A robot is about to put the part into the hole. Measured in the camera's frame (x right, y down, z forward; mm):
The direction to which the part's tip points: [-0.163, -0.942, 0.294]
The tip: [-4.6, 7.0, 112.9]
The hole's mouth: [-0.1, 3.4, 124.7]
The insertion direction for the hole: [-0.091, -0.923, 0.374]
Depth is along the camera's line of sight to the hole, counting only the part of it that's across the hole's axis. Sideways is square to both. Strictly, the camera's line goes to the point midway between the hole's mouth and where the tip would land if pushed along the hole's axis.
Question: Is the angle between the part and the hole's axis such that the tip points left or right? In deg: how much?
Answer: left, 4°

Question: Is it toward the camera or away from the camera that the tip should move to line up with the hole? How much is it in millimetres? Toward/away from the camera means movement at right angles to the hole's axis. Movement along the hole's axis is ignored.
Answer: away, 9.6 mm

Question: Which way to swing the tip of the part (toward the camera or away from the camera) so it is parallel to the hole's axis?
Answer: away

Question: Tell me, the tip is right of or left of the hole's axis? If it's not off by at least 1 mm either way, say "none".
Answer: left
